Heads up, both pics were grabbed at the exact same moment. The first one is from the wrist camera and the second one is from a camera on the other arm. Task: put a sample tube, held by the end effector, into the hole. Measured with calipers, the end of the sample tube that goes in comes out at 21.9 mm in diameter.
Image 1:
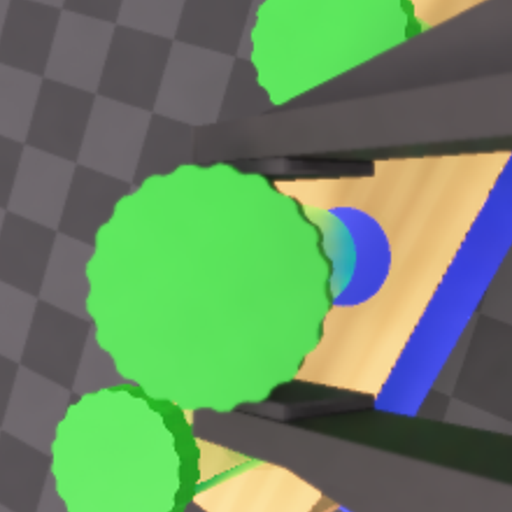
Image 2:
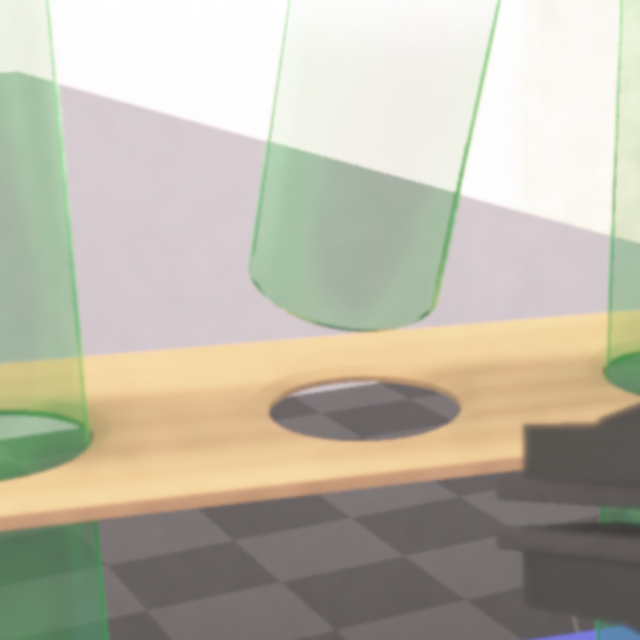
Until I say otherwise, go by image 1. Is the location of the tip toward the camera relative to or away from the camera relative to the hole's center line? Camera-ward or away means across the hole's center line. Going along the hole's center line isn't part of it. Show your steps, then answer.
Image 1: tip at [304, 256], hole at [341, 256]
Image 2: tip at [343, 288], hole at [365, 400]
Let g be the gap along the axis, d the offset away from image 1's camera, and s the offset downward in image 1
s ≈ -0.5 mm
In image 1 it looks 7.8 mm out along the axis: 0.34 g + 0.94 d = 7.8
In image 2 it looks 13.1 mm out along the axis: 0.94 g + 0.24 d - 0.24 s = 13.1
Solving: g = 12.9 mm, d = 3.6 mm
=> away
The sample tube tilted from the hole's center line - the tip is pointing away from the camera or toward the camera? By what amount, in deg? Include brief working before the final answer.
If it were straight, the sample tube would be seen about 22° from end-on
It's seen about 6° from end-on
Its tail end leans 22 - 6 = 16° toward the camera, so its tip points away from the camera
=> away, 16°
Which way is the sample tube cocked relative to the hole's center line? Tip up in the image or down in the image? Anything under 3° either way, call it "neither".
neither
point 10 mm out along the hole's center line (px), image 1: [325, 257]
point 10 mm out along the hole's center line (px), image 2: [363, 318]
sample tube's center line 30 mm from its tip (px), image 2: [387, 39]
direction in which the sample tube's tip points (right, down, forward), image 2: [-0.22, 0.82, 0.52]
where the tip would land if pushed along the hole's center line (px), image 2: [346, 393]
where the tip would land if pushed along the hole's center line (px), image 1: [326, 255]
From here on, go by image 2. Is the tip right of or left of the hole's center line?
left
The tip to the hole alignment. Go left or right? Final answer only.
right
